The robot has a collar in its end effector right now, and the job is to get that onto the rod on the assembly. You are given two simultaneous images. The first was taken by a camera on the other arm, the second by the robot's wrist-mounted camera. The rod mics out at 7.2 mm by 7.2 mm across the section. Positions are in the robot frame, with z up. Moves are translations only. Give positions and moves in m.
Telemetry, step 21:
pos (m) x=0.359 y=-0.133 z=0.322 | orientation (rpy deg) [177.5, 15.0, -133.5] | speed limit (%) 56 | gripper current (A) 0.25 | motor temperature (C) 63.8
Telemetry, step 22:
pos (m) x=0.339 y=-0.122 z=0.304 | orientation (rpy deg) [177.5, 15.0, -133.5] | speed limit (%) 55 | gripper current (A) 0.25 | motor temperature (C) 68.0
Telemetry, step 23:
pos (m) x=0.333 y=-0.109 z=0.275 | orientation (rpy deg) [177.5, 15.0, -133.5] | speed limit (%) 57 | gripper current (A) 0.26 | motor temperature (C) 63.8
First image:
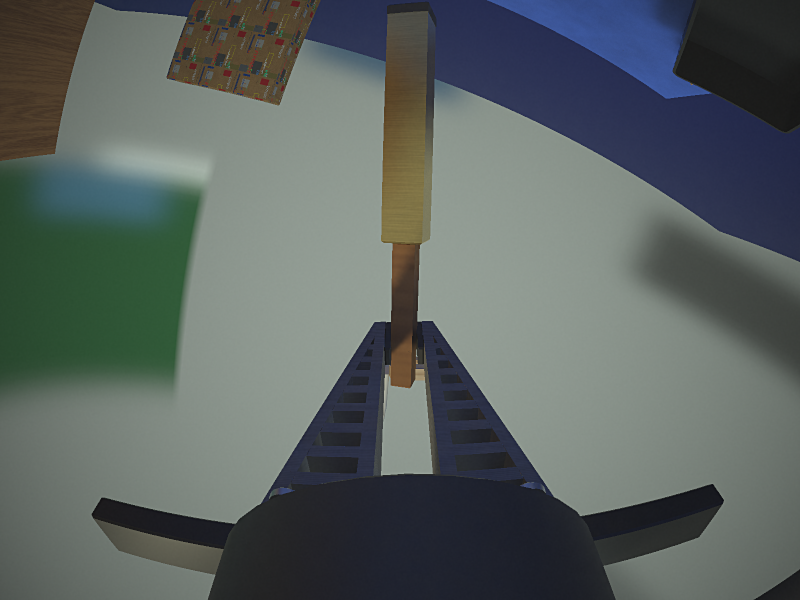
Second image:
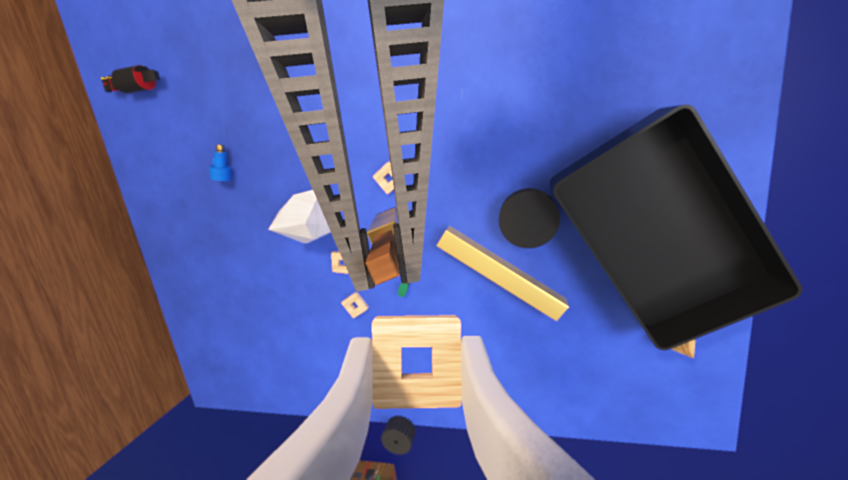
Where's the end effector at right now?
x=0.333 y=-0.109 z=0.275
